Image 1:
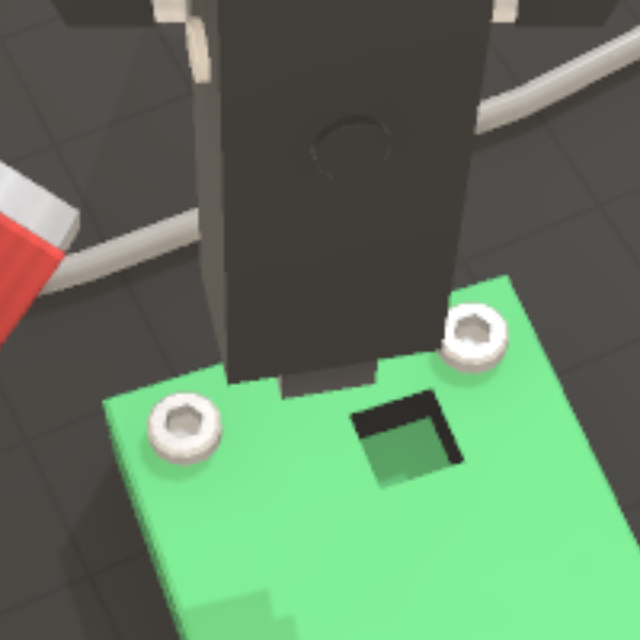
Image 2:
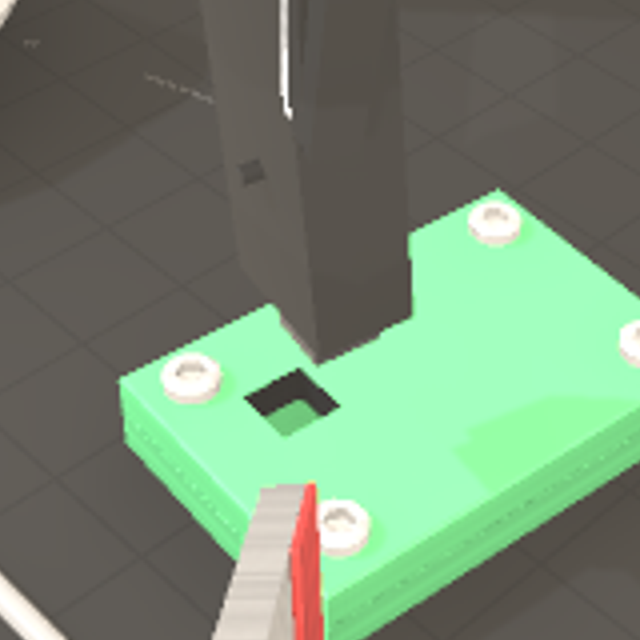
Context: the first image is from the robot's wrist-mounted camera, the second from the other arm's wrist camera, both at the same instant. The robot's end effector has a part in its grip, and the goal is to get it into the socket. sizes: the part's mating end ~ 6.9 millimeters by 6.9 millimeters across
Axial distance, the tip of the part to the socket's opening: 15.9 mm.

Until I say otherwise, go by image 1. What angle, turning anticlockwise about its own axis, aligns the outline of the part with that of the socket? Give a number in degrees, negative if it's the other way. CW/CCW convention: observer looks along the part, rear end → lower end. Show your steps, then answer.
Across its lower end, its midline runs from [271, 363] to [364, 347]
Matched to the socket, that would run from [273, 367] to [362, 343]
So it's rolled about 7° clockwise
Answer: 7

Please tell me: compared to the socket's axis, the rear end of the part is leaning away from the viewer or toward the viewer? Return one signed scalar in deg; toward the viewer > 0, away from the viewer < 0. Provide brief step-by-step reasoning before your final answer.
If it were straight, the part would be seen about 32° from end-on
It's seen about 36° from end-on
Its rear end leans 36 - 32 = 4° away from the viewer, so its lower end points toward the viewer
Answer: -4

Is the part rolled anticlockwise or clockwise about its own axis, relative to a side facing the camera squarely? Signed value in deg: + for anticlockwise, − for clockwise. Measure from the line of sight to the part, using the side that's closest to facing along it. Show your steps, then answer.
Across its lower end, its midline runs from [271, 363] to [364, 347]
Square to the camera, that would run from [270, 353] to [365, 357]
So it's rolled about 15° anticlockwise
Answer: 15

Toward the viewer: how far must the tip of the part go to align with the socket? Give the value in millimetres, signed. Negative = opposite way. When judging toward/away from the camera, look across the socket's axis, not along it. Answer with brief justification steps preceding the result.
Image 1: lower end at [318, 355], socket at [406, 438]
Image 2: lower end at [329, 333], socket at [292, 402]
Let g be the gap along the axis, d the offset away from image 1's camera, and s the offset to the right in image 1
s ≈ -7.0 mm
In image 1 it looks 5.6 mm out along the axis: 0.49 g + 0.87 d + 0.04 s = 5.6
In image 2 it looks 6.4 mm out along the axis: 0.69 g - 0.17 d + 0.7 s = 6.4
Solving: g = 15.8 mm, d = -2.2 mm
Answer: -2.2

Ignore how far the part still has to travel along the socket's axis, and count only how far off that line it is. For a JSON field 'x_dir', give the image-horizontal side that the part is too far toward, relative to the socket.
left

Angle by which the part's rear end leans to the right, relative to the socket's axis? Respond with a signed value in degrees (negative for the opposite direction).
2

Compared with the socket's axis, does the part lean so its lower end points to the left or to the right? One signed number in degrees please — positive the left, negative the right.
2
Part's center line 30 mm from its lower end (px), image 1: [332, 56]
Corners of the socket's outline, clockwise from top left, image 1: [348, 414], [432, 388], [465, 461], [380, 489]
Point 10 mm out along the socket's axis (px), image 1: [411, 374]
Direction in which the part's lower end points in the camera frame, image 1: [-0.04, 0.49, 0.87]
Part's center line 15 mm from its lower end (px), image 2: [317, 210]
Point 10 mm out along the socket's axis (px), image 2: [290, 332]
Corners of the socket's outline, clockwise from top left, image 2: [242, 397], [299, 366], [341, 406], [283, 438]
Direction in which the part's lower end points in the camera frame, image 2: [0.01, 0.73, 0.69]
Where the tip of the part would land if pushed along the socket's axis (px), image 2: [329, 446]
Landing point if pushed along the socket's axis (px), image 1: [320, 459]
